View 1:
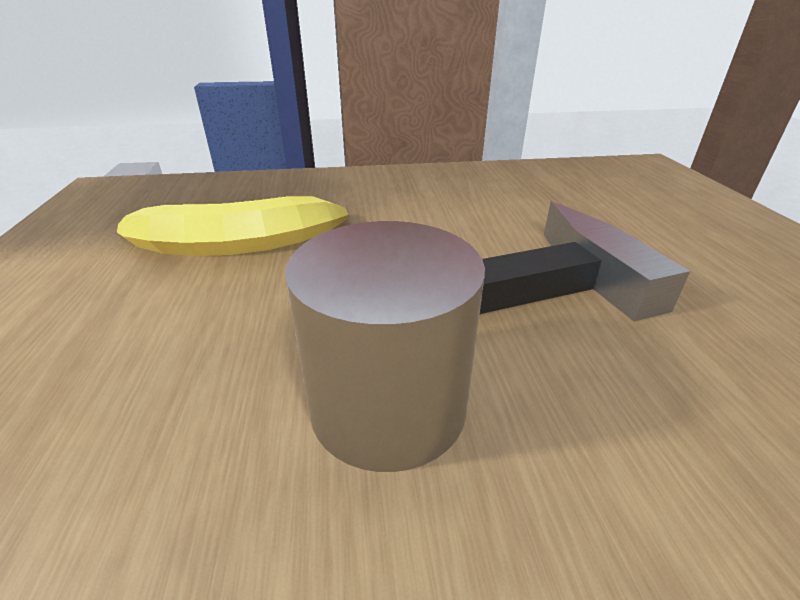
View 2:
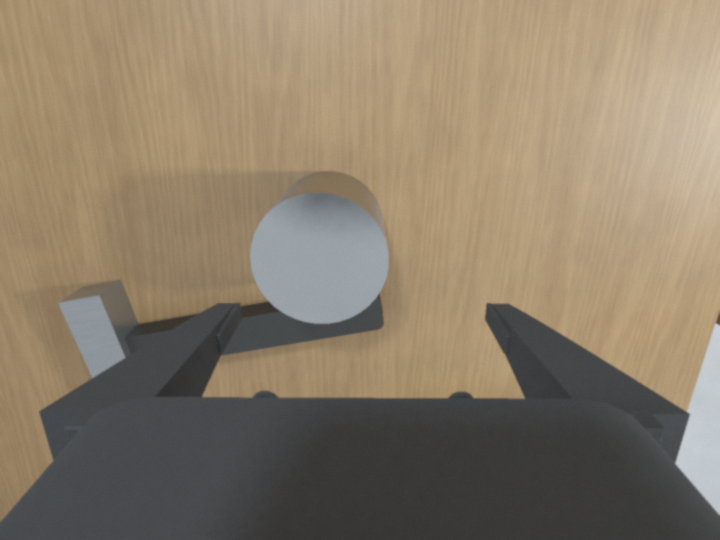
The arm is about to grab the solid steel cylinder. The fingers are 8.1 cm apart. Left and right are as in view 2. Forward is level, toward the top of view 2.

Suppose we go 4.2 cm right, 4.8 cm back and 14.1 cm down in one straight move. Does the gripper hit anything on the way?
Yes.
